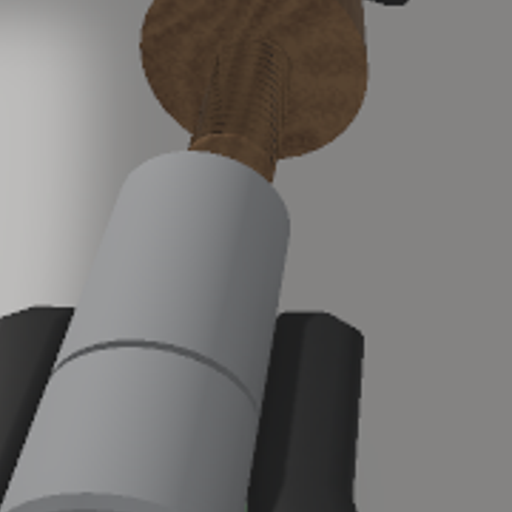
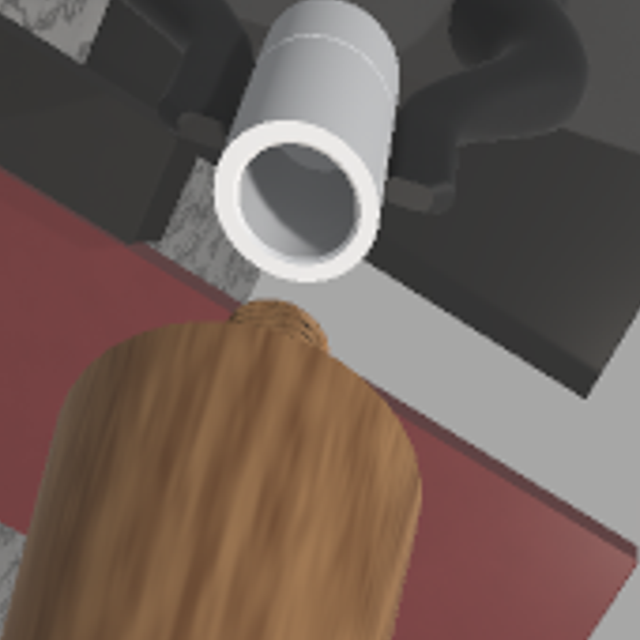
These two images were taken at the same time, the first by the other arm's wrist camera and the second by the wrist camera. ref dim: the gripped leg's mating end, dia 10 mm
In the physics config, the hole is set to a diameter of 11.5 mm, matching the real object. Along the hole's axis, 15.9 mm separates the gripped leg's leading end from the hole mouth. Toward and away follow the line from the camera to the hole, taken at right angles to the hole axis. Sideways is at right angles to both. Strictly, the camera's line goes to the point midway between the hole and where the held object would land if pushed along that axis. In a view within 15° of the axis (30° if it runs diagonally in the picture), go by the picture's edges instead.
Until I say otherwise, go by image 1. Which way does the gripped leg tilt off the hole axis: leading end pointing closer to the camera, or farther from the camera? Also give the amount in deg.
0°

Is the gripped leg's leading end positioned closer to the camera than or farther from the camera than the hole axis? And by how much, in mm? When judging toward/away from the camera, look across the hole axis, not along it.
farther, 6 mm
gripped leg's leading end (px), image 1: [229, 171]
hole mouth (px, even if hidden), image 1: [205, 220]
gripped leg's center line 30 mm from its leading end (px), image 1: [263, 36]
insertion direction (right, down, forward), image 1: [0.02, 0.71, -0.70]
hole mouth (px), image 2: [297, 204]
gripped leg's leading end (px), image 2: [276, 345]
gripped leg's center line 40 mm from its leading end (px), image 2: [205, 636]
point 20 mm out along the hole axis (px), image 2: [271, 304]
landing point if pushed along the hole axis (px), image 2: [295, 265]
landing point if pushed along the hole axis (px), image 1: [204, 268]
